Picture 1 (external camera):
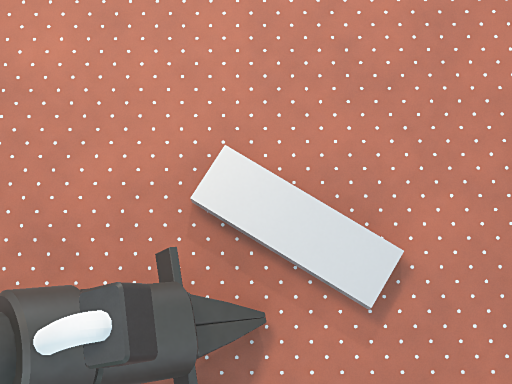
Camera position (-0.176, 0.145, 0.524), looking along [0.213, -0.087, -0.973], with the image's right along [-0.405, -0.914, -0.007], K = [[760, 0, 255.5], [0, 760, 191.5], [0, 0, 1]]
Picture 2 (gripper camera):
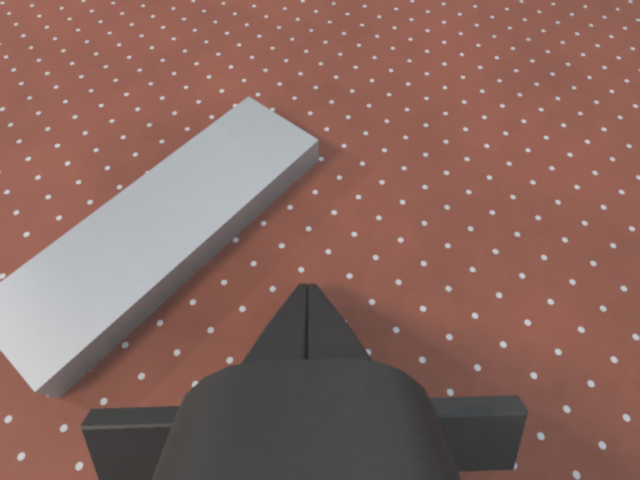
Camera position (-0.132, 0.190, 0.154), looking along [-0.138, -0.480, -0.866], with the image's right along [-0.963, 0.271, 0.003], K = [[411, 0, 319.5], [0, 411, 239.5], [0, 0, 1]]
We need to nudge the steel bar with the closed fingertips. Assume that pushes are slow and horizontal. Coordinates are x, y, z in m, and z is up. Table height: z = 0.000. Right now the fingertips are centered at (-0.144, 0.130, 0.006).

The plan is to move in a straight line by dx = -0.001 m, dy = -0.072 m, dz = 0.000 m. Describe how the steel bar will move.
It slides, and turns counterclockwise by about 10° (seen from above).

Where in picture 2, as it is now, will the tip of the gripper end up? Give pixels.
(270, 157)

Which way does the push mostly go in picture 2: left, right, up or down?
up

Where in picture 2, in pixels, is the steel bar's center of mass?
(169, 222)

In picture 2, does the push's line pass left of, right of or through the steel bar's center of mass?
Right of it
